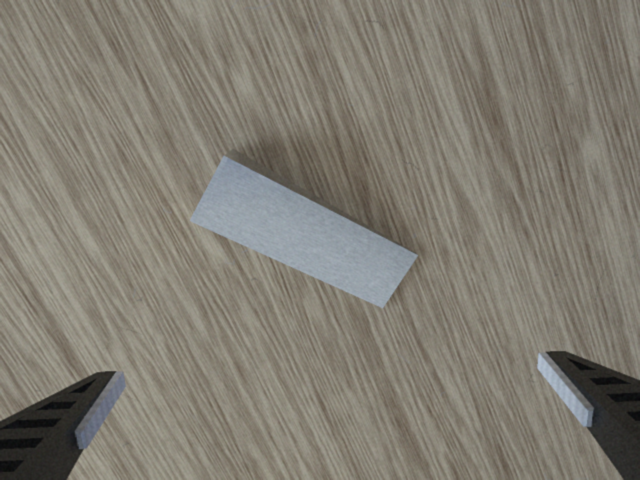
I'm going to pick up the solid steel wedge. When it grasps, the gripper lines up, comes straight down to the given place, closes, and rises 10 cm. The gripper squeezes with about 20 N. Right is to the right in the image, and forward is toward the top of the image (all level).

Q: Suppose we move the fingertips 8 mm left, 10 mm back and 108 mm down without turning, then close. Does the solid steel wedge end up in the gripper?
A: No

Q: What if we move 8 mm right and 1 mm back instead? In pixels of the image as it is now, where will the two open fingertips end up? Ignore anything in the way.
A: (155, 382) and (566, 363)
